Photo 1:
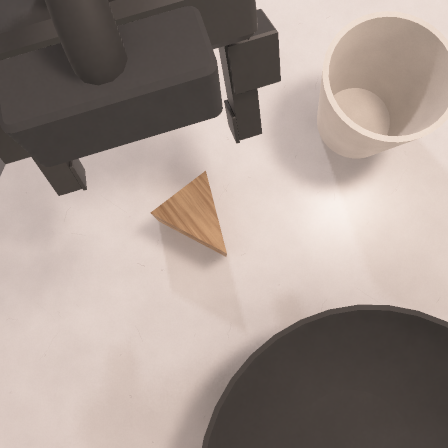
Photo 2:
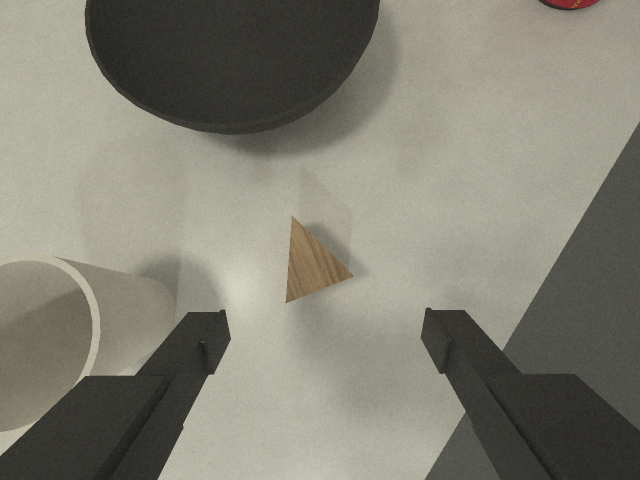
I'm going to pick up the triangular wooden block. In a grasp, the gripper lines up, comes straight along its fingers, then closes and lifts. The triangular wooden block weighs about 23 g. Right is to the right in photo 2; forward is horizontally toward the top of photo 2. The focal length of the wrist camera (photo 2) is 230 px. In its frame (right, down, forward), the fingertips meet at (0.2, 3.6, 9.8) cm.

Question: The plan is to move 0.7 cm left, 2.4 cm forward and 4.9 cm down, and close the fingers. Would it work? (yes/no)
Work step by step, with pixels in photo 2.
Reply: Open fingertips: (250, 270) and (377, 269)
Their height above the table: 2.4 cm
Way in: clear.
The fingers overlap it by 1.8 cm from their tips.
Width at the pads: 4.0 cm
Once gripped, the pads press on it head-on.
Weight: about 23 g
Center of mass: (311, 265)
The pads can hold that.
Answer: yes

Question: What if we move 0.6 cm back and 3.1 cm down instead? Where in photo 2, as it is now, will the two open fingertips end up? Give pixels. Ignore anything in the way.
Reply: (250, 324) and (399, 323)

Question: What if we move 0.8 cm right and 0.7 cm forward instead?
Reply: (248, 306) and (440, 305)

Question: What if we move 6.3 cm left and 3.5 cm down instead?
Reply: (147, 311) and (288, 310)

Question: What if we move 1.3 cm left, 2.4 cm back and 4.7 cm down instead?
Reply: (237, 349) and (372, 348)

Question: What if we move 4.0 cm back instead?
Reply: (222, 429) and (429, 429)

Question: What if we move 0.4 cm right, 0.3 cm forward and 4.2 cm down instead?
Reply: (262, 305) and (399, 304)

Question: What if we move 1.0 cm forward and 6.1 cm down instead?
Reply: (265, 291) and (384, 290)
